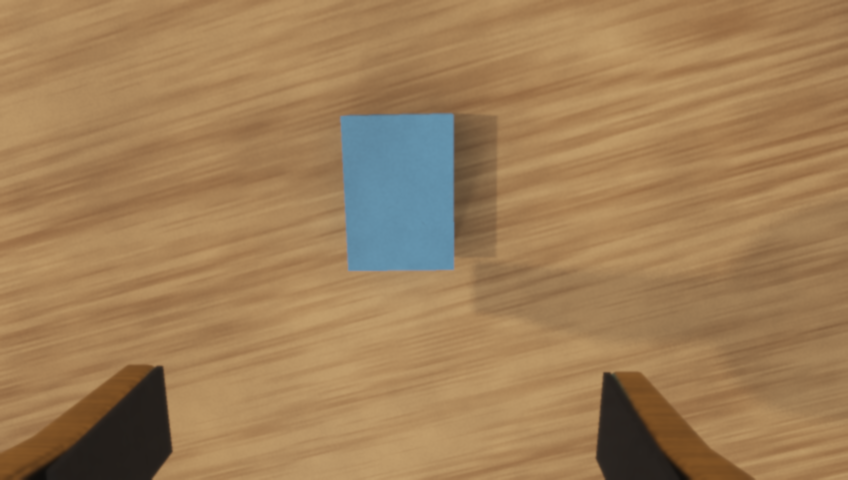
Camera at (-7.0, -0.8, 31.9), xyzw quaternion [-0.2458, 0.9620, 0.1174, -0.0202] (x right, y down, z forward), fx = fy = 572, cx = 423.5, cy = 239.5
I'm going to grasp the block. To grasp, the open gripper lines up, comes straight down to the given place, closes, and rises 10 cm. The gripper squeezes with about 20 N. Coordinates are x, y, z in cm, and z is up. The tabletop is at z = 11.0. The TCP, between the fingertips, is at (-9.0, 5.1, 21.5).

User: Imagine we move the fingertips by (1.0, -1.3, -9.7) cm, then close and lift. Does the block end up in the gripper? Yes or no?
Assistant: Yes
